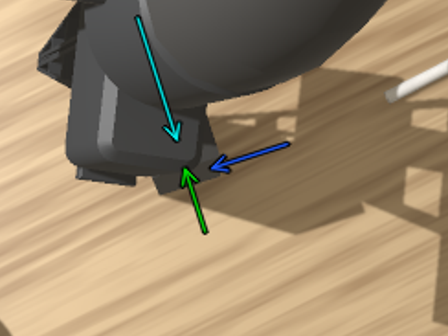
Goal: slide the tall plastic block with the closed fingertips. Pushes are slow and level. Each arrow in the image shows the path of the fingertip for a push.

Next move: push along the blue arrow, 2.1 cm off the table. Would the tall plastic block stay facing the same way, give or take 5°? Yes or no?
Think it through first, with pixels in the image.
The push goes from (287, 144) to (212, 168).
In the image, it goes mostly left.
The center of mass is at (179, 149). Projected to the push's height, it's at (180, 155).
The push's line passes below the center of mass.
Pushing left, below the center of mass, turns it clockwise.
Answer: No
